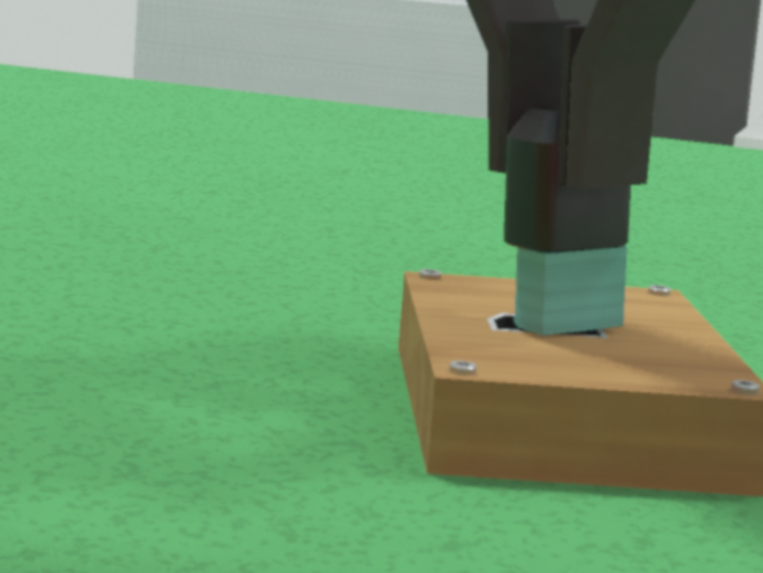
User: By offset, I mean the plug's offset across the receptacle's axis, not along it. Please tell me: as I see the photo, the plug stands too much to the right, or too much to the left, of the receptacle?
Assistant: Too much to the right
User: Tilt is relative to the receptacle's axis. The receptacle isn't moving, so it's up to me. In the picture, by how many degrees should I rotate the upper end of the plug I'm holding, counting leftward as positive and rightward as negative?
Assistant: -3°
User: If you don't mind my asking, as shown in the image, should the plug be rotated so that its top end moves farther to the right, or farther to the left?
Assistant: Its top end should move 3° farther to the right.
